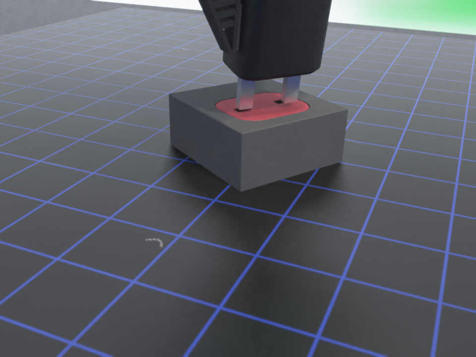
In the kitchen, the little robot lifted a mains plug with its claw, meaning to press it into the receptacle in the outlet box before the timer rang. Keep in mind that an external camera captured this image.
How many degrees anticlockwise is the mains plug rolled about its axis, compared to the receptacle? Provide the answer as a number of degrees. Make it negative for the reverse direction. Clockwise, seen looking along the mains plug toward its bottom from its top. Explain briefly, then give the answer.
Across its bottom, its midline runs from [237, 108] to [294, 100]
Matched to the receptacle, that would run from [240, 111] to [291, 98]
So it's rolled about 11° clockwise
Answer: -11

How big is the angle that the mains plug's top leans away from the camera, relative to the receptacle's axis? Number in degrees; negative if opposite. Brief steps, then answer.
If it were straight, the mains plug would be seen about 72° from end-on
It's seen about 62° from end-on
Its top leans 72 - 62 = 10° nearer to the camera, so its bottom points further from the camera
Answer: -10

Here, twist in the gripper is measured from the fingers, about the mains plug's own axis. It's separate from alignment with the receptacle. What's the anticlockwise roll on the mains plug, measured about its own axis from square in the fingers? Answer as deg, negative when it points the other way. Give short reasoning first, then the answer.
Across its bottom, its midline runs from [237, 108] to [294, 100]
Square in the fingers, that would run from [243, 113] to [288, 96]
So it's rolled about 19° clockwise
Answer: -19

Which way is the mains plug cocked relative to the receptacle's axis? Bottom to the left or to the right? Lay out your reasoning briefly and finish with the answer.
Bottom at [266, 104]
30 mm back along its center line: [274, 39]
If it were straight, that would be at [269, 35]
The difference has a component of 4.4 px to the right
At about 2.42 px/mm, that's 4.4 / 2.42 = 1.8 mm
Its top leans asin(1.8 / 30) = 3° that way, so its bottom points to the left
Answer: Left
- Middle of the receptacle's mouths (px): [262, 105]
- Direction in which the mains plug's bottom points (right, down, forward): [-0.07, 0.81, 0.59]
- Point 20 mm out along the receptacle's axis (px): [264, 61]
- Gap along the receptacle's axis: 2.0 mm
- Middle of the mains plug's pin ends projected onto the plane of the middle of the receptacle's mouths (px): [266, 108]
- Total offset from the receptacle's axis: 5.2 mm
